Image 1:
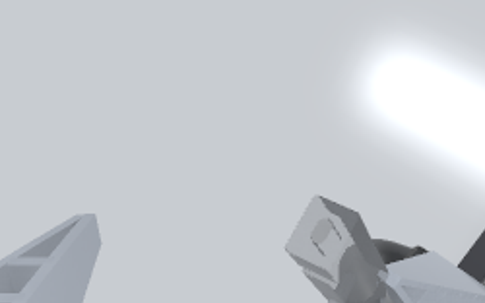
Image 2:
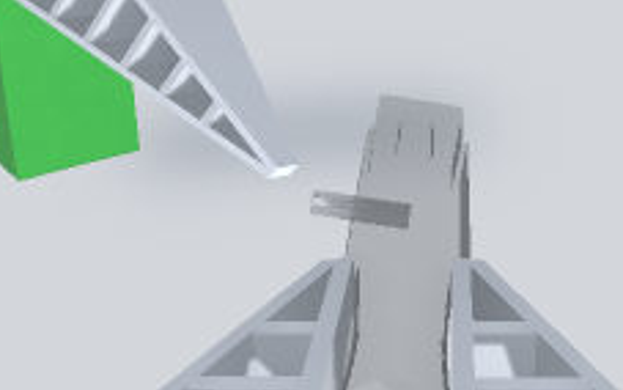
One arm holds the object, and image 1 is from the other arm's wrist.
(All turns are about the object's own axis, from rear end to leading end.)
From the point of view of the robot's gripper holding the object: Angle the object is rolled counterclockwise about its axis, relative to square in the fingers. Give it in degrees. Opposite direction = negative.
-10
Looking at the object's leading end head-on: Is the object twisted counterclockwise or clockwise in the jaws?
counterclockwise
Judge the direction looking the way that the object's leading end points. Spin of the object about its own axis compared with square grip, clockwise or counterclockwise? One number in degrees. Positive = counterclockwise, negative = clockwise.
-10
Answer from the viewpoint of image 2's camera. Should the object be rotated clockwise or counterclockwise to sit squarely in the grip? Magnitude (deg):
counterclockwise, 10°
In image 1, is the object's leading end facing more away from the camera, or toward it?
toward
